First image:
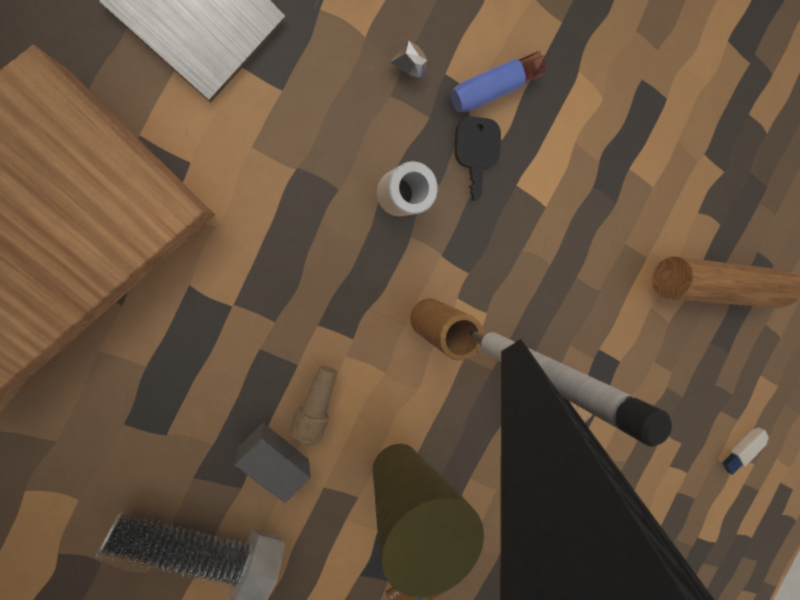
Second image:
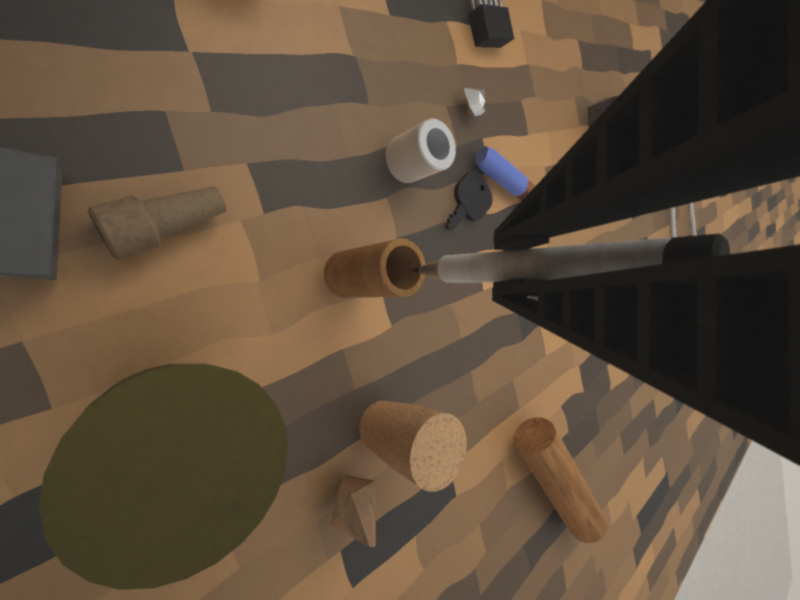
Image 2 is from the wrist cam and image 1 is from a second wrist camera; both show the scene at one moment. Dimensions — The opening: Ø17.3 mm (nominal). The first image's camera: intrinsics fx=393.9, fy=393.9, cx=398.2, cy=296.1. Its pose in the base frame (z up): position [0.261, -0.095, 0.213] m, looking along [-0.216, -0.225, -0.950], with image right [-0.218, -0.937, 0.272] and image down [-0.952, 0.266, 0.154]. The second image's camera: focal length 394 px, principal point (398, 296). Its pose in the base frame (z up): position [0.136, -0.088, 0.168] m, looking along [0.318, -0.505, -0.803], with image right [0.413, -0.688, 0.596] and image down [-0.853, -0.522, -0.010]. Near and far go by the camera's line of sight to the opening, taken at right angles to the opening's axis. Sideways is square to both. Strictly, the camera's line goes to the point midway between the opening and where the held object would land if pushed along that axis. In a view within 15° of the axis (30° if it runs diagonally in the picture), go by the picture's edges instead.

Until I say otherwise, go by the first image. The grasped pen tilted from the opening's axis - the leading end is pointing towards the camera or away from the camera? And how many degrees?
Towards, 2.3°
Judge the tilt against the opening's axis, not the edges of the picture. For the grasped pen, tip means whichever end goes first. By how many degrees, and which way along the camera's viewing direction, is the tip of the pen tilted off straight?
2.3° toward the camera
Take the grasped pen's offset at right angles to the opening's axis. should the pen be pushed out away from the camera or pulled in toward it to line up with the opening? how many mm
pulled in toward the camera, 2.0 mm
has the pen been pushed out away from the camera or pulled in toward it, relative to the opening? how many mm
pushed out away from the camera, 2.0 mm
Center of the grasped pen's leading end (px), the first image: (470, 332)
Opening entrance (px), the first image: (462, 337)
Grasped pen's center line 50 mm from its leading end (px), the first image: (537, 367)
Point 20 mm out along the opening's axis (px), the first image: (482, 349)
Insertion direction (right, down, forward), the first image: [-0.27, -0.15, 0.95]
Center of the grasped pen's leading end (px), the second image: (413, 270)
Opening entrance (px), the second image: (404, 267)
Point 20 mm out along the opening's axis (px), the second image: (439, 263)
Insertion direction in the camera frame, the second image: [-0.60, 0.01, 0.80]
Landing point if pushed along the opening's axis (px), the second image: (412, 270)
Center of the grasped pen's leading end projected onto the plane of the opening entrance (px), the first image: (469, 332)
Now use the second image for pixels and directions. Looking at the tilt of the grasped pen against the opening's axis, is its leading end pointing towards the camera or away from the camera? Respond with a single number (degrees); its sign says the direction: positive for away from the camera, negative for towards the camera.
-0.9
